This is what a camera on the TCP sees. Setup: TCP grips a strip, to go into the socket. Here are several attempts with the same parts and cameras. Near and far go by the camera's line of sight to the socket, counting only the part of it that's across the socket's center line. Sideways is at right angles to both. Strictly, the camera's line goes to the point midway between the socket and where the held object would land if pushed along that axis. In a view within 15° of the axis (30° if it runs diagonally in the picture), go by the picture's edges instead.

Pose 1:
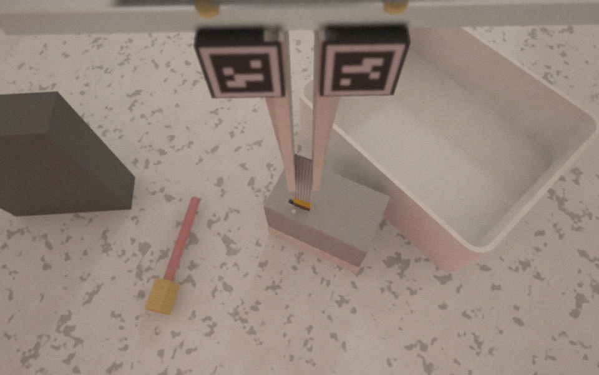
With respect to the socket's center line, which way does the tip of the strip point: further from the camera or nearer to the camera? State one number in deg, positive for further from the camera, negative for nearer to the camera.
1
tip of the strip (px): (301, 207)
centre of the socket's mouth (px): (297, 204)
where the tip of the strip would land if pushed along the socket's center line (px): (301, 207)

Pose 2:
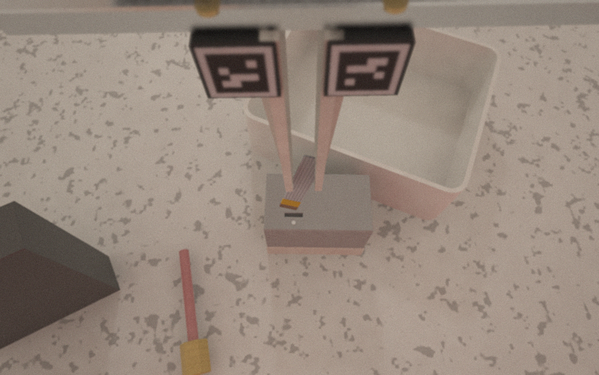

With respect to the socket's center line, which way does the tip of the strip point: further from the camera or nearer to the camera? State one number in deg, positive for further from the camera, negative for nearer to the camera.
1
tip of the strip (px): (288, 207)
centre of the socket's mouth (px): (293, 214)
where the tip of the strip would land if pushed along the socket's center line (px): (288, 213)

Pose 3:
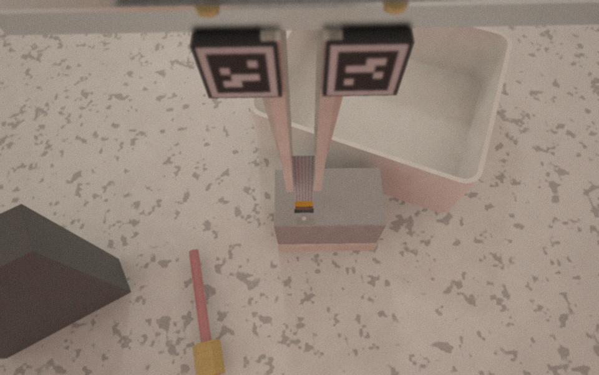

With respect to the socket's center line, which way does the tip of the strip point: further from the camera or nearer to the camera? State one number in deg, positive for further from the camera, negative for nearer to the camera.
0
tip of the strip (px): (304, 208)
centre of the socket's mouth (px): (304, 210)
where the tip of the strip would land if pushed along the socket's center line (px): (304, 210)

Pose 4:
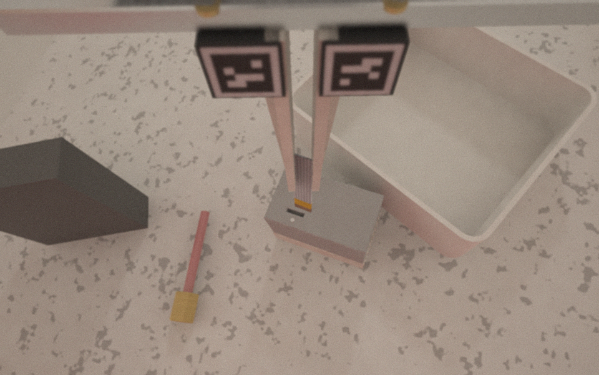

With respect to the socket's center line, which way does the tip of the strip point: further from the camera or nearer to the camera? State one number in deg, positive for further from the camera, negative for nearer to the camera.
-2
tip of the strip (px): (303, 208)
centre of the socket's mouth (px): (295, 212)
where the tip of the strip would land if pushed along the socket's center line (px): (305, 214)

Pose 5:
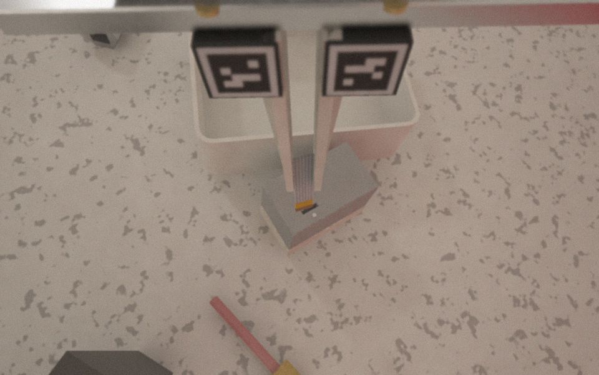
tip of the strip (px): (303, 208)
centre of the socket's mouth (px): (309, 208)
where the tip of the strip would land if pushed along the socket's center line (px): (301, 215)

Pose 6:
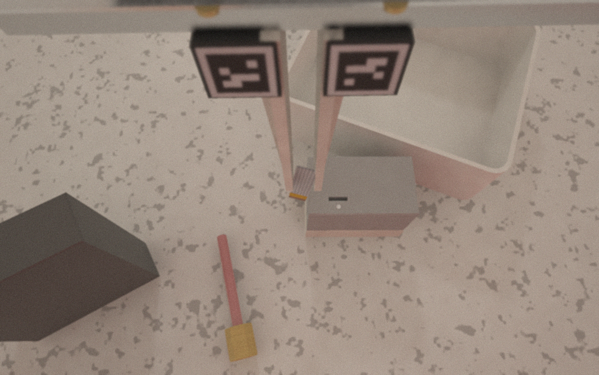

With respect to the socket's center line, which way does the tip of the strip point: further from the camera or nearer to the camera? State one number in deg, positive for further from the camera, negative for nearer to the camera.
7
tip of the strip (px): (297, 198)
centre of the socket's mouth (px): (338, 198)
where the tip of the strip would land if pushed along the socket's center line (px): (297, 199)

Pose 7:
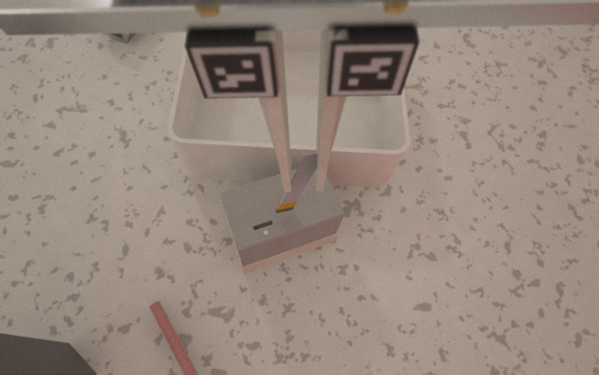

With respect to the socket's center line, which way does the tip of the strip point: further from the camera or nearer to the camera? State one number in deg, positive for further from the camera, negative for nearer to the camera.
-2
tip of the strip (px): (283, 210)
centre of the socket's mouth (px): (263, 225)
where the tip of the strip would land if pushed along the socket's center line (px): (283, 212)

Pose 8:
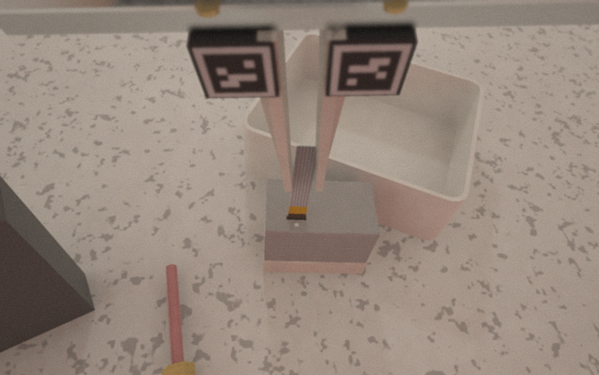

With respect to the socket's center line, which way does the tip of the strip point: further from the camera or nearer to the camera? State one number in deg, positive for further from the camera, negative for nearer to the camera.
2
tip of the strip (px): (296, 217)
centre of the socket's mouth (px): (296, 217)
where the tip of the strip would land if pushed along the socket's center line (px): (296, 217)
